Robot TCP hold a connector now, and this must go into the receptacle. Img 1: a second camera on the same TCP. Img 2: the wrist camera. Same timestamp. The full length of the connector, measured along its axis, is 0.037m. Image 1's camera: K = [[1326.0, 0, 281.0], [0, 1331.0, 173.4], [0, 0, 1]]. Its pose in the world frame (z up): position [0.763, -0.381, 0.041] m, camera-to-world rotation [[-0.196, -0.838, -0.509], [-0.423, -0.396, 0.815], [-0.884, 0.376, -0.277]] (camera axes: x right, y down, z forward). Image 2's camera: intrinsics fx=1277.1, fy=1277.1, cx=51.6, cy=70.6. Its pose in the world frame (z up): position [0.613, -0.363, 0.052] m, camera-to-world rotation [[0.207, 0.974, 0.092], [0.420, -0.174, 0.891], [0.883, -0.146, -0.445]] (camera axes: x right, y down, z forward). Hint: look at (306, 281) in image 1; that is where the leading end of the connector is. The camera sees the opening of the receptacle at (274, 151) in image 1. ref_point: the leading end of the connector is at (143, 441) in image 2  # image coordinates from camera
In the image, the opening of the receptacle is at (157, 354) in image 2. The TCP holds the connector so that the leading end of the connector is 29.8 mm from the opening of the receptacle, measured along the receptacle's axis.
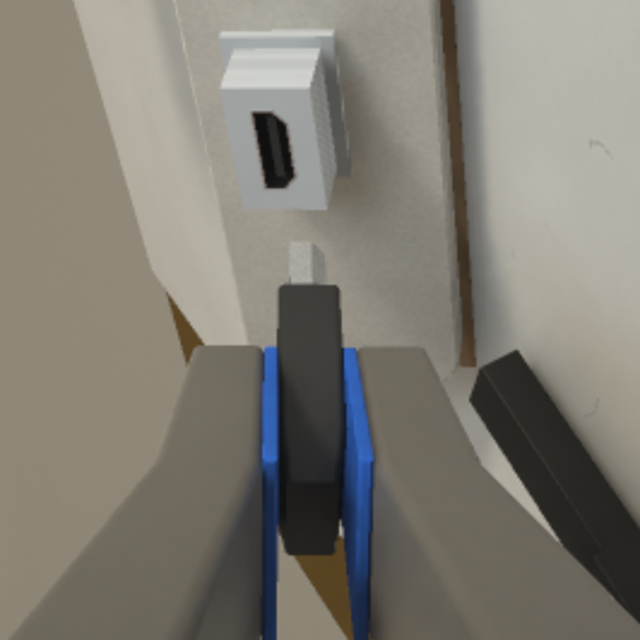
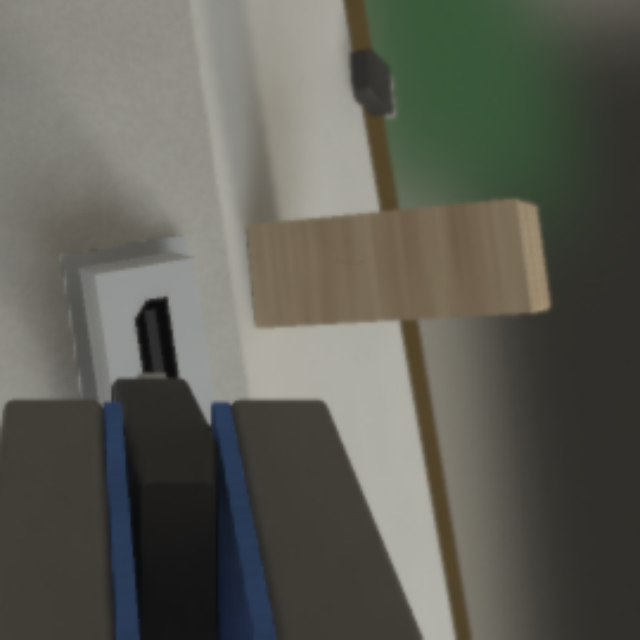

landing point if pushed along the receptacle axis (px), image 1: (340, 137)
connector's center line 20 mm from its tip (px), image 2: (159, 500)
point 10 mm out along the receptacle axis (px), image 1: (262, 194)
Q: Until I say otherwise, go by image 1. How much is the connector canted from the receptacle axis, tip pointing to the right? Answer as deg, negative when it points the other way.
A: -9.8
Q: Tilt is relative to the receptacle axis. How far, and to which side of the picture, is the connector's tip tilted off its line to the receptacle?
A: 9.8° to the left
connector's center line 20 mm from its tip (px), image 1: (308, 399)
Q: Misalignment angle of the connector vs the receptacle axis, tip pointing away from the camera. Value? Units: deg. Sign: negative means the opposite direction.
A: +3.6
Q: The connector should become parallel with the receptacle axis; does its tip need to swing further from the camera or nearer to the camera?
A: nearer
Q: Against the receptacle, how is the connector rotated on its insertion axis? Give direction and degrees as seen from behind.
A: Clockwise 8.3°
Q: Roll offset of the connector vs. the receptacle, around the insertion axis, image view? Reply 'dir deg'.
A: cw 8.3
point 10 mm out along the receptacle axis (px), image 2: (179, 367)
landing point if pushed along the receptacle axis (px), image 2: (84, 389)
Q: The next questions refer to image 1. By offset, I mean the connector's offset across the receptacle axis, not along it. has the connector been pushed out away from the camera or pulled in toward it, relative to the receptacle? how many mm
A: pulled in toward the camera, 5.6 mm
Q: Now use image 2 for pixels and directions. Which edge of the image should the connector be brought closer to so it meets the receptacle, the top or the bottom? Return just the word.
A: top
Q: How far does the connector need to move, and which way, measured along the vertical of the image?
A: 4.0 mm toward the top
